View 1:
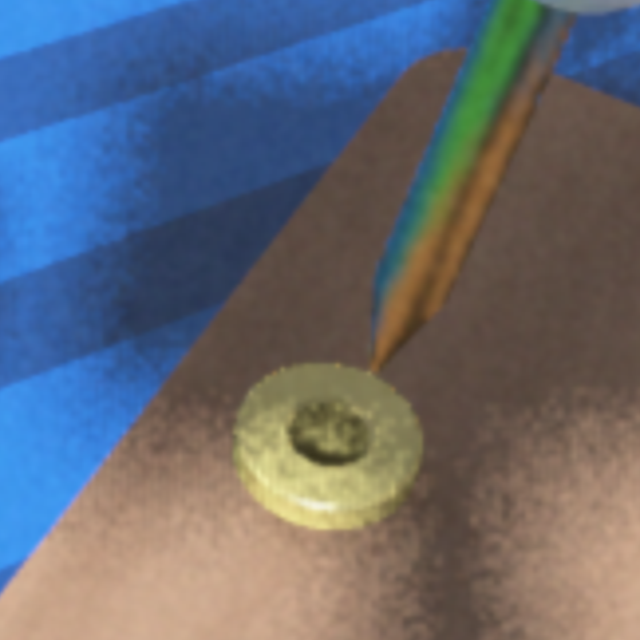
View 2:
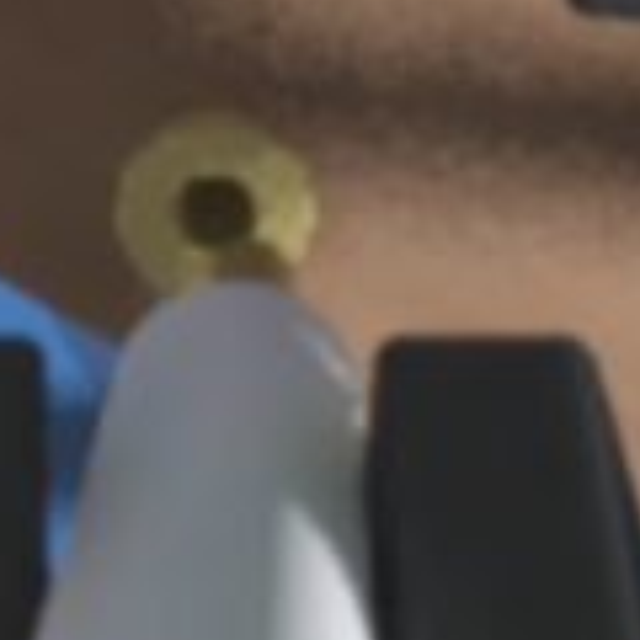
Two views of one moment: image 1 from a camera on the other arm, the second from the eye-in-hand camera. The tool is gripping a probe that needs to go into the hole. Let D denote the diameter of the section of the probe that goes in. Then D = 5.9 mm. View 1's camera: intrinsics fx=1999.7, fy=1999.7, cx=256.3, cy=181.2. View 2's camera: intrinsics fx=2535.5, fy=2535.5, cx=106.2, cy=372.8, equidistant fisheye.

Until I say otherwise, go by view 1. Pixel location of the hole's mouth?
(330, 431)
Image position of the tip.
(374, 368)
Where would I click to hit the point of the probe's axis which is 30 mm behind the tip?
(513, 55)
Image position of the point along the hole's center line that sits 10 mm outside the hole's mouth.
(344, 350)
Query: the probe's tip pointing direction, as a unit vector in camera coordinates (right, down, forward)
[-0.28, 0.77, 0.57]
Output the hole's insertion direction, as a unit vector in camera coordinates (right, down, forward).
[-0.09, 0.72, 0.69]
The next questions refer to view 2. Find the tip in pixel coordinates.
(255, 249)
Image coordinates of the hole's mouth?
(215, 216)
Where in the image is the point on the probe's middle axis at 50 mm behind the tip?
(229, 457)
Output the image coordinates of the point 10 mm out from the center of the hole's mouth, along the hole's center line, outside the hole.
(223, 271)
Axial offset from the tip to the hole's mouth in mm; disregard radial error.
11 mm
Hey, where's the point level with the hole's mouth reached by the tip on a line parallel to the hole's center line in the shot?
(245, 192)
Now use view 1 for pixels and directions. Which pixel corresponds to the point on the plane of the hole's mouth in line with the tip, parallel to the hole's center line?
(357, 453)
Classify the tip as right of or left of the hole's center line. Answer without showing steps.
Right
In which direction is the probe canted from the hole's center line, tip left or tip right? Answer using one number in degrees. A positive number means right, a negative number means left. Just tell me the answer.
-10
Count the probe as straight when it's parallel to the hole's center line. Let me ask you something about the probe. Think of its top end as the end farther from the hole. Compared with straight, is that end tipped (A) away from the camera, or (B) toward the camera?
A
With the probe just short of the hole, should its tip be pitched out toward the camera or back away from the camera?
Back away from the camera
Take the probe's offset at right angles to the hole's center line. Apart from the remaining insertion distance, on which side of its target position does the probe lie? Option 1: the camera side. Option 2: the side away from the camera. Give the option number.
1
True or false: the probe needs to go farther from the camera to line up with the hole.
True
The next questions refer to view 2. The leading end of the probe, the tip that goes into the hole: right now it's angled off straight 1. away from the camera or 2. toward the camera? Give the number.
1
